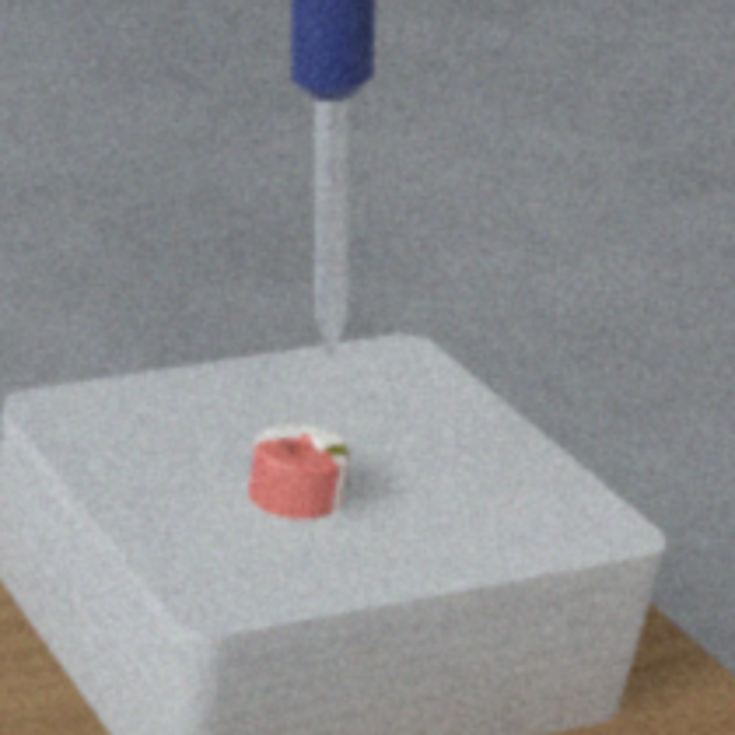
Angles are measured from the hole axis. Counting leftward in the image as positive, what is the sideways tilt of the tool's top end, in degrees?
8°
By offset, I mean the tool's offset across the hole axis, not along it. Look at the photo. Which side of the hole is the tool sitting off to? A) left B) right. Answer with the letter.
B
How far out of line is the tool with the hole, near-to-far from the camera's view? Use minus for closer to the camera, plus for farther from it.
-3 mm
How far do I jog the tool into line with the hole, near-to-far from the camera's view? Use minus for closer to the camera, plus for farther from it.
+3 mm
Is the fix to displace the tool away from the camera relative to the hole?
Yes
